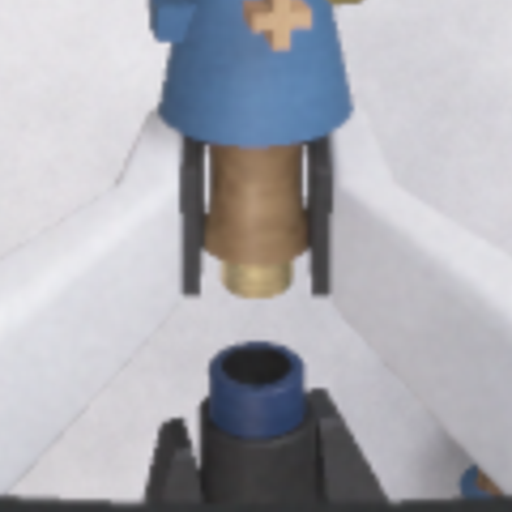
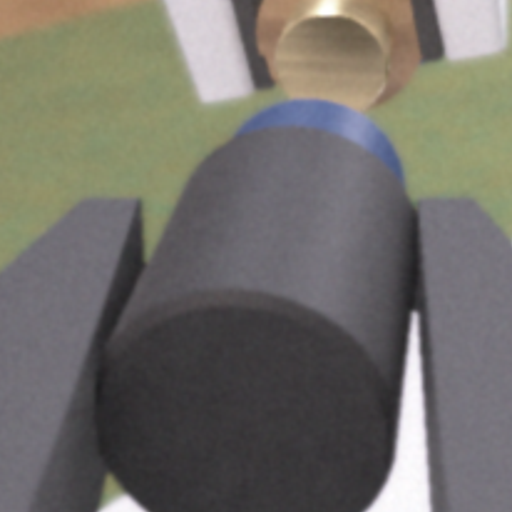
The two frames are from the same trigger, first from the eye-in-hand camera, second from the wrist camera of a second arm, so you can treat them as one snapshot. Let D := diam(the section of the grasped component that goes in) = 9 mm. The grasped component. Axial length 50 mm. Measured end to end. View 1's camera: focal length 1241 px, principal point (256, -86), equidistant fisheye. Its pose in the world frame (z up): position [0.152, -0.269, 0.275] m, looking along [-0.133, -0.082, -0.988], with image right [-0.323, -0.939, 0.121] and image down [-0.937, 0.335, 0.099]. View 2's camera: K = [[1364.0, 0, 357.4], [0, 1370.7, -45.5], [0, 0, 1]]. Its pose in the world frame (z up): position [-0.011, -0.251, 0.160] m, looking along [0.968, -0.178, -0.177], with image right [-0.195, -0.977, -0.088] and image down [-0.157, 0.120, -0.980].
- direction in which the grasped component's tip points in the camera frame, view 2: [-0.10, 0.31, -0.94]
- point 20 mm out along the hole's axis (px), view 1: (256, 232)
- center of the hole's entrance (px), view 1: (256, 365)
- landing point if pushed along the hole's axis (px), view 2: (304, 148)
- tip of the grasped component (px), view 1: (256, 281)
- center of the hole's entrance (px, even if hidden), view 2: (313, 182)
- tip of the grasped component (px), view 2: (331, 65)
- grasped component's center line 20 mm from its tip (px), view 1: (255, 134)

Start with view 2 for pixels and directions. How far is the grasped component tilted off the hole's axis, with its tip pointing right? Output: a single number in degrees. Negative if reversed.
0
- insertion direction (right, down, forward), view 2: [-0.10, 0.31, -0.94]
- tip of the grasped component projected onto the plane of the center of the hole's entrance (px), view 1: (256, 376)
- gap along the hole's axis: 14.3 mm

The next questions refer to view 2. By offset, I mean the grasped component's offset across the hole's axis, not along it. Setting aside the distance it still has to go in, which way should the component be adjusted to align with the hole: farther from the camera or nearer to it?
Farther

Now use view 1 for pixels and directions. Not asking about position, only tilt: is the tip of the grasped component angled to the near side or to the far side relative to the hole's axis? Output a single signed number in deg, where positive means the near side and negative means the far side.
0
